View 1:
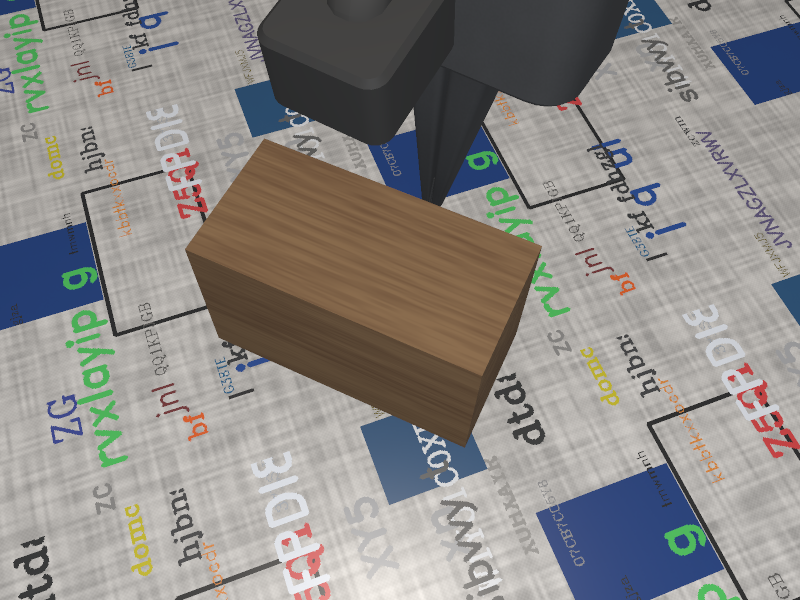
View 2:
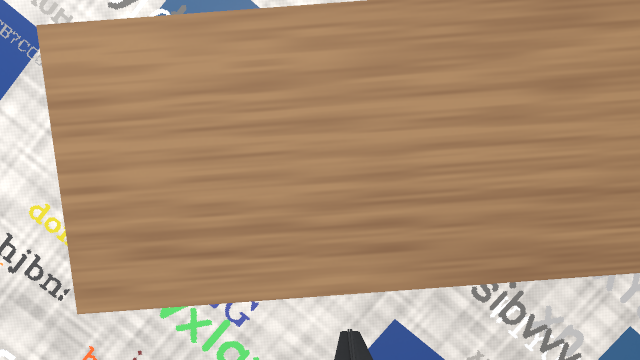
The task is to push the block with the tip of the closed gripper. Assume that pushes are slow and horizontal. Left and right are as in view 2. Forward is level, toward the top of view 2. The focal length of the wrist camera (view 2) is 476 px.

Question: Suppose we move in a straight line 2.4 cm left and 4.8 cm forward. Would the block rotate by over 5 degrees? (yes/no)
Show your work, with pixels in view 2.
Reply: The push goes from [349, 339] to [267, 182].
In view 2, it goes mostly up.
The center of mass is at [341, 144]. Projected to the push's height, it's at [338, 141].
The push's line passes left of the center of mass.
Pushing up, left of the center of mass, turns it clockwise.
Answer: yes
